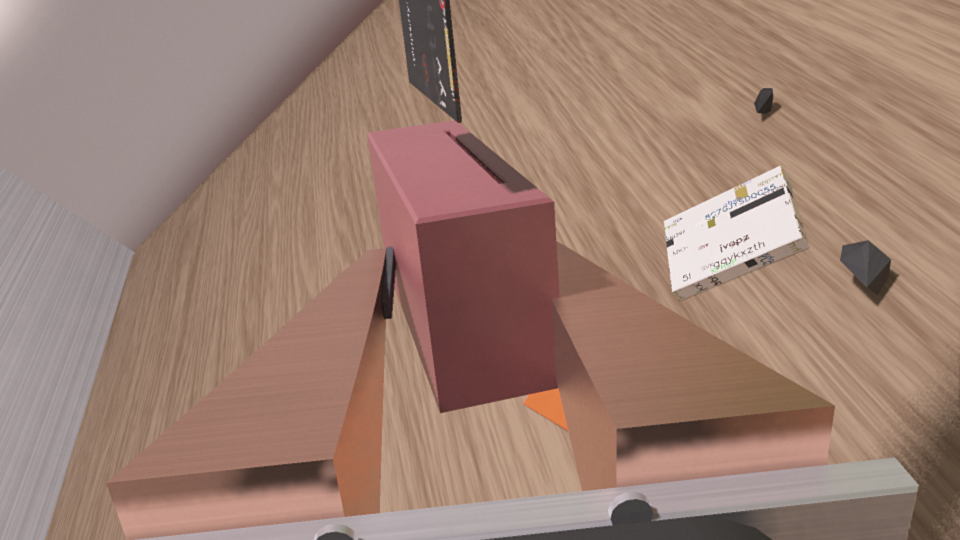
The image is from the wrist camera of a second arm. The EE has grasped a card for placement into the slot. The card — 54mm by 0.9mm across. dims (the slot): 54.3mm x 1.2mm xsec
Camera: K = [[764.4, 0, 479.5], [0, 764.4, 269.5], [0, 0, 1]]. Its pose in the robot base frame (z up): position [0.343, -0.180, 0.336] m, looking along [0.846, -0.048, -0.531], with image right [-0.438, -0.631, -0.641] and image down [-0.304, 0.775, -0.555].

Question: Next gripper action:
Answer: Shift the card 7.2 mm to the right and 10.8 mm away from the viewer. Then slide it straight in.

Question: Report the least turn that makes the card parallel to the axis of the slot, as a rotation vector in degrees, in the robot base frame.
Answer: [0, 0, 0]

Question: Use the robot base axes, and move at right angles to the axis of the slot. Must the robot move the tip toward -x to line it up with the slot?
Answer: No

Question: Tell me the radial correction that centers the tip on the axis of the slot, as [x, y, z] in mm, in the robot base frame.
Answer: [7.1, -8.4, -6.9]

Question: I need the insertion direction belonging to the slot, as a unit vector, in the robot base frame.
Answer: [0.00, 0.64, -0.77]
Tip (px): (431, 99)
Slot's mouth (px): (471, 152)
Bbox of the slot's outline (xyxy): [445, 131, 505, 181]
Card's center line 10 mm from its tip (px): (425, 49)
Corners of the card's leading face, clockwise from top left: (410, 84), (413, 83), (460, 121), (455, 122)

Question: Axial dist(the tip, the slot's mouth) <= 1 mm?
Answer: No
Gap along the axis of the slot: 14.3 mm
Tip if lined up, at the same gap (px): (465, 88)
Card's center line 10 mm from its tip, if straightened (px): (425, 49)
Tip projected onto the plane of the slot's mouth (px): (439, 168)
